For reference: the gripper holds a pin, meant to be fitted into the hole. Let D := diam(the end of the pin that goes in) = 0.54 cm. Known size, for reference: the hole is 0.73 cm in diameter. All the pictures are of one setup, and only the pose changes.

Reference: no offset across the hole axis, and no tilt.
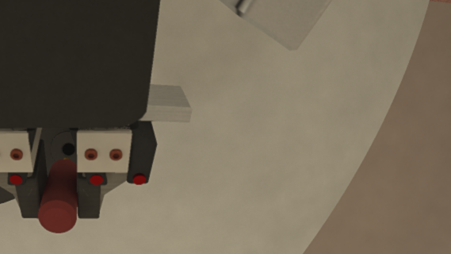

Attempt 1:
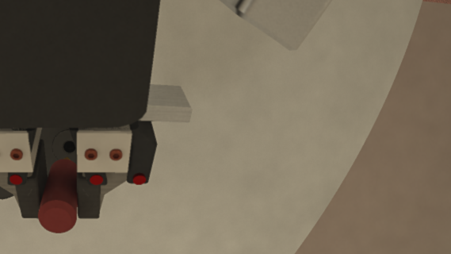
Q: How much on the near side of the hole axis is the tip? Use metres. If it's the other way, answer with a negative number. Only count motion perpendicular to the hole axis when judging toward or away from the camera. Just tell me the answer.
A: +0.002
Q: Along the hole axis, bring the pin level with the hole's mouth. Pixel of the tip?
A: (69, 144)
